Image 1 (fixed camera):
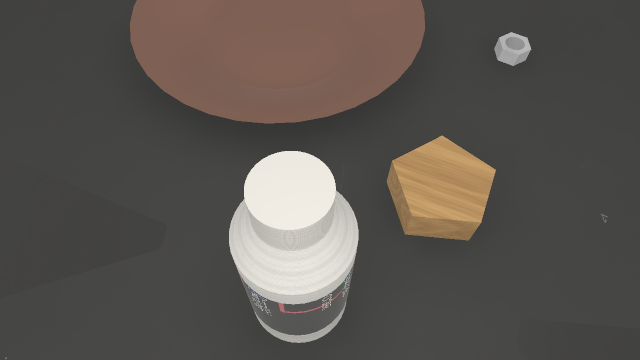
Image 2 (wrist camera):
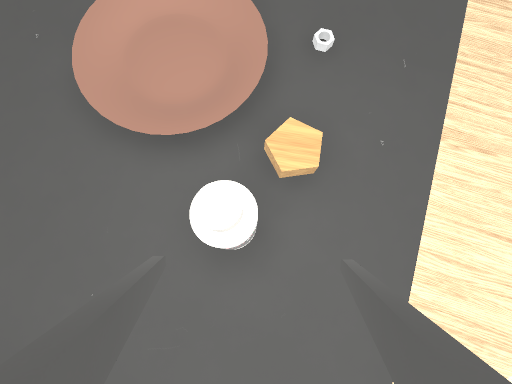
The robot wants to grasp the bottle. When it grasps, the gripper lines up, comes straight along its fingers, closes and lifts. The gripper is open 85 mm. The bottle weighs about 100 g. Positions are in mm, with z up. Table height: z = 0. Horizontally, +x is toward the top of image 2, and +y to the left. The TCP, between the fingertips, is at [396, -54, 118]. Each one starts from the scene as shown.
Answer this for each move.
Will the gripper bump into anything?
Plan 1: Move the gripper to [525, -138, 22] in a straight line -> Yes
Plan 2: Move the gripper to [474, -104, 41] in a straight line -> Yes
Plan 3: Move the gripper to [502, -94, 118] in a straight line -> No
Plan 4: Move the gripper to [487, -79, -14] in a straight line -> Yes
